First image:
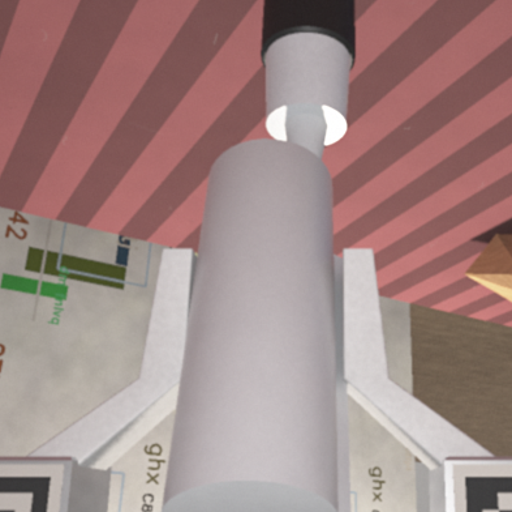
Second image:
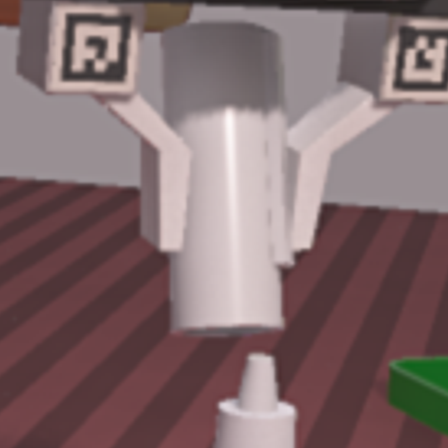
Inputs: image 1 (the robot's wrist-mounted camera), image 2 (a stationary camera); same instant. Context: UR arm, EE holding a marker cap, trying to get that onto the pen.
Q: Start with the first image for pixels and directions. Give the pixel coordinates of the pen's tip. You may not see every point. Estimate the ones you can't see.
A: (305, 173)
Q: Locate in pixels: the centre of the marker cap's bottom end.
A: (270, 185)
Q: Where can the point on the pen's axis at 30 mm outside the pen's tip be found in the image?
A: (300, 341)
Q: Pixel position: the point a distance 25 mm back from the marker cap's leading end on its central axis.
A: (263, 304)
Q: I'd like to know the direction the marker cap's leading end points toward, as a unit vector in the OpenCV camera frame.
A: [-0.02, -0.74, 0.68]
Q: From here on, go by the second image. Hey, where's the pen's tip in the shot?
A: (260, 358)
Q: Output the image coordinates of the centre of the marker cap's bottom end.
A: (227, 331)
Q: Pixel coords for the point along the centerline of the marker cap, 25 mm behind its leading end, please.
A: (221, 198)
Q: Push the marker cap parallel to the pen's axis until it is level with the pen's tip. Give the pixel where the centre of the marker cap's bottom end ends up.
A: (225, 354)
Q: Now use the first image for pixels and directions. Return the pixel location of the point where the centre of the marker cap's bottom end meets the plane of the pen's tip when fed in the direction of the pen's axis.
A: (271, 162)
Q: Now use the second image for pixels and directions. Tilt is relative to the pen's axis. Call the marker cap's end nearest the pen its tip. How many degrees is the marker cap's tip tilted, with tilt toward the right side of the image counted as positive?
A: 6.0°
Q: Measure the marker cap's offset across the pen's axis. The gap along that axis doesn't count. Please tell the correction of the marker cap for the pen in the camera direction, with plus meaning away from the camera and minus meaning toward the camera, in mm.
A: -1.0 mm
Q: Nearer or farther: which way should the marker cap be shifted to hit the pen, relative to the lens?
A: Nearer
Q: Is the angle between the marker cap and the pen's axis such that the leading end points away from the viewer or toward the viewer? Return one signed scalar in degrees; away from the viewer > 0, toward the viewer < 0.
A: -17.2
